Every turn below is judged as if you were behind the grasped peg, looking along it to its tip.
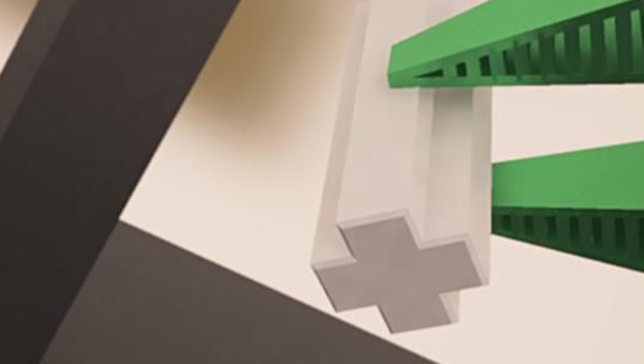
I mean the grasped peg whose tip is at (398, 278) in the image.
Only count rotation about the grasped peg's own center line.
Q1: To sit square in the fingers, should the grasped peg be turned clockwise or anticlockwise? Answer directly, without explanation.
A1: anticlockwise
